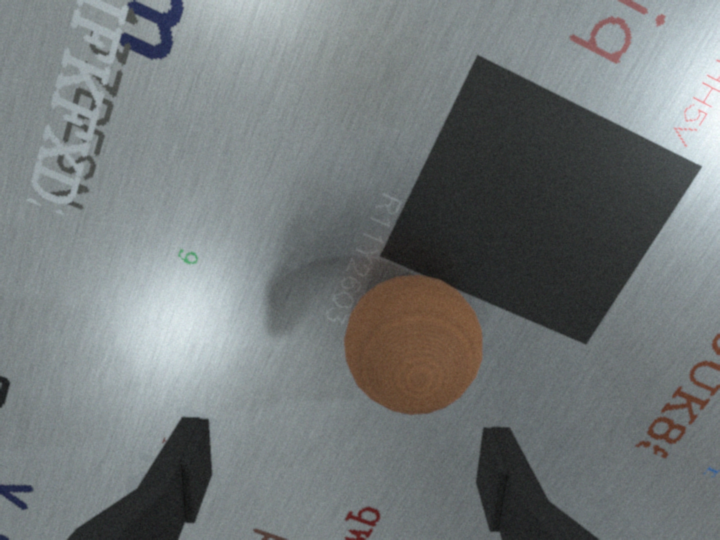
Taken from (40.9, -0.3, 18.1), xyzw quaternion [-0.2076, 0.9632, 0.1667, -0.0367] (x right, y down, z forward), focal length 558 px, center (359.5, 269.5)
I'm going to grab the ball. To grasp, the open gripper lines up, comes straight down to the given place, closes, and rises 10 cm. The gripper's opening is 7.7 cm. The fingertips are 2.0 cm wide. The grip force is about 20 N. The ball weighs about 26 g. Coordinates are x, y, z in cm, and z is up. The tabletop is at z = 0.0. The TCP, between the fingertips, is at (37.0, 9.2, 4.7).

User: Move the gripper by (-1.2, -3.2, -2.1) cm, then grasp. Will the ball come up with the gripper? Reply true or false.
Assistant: true

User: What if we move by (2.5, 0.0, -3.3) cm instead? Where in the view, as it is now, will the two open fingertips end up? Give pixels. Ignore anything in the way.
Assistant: (164, 358) and (393, 365)

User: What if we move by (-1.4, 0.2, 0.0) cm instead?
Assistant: (254, 469) and (517, 477)
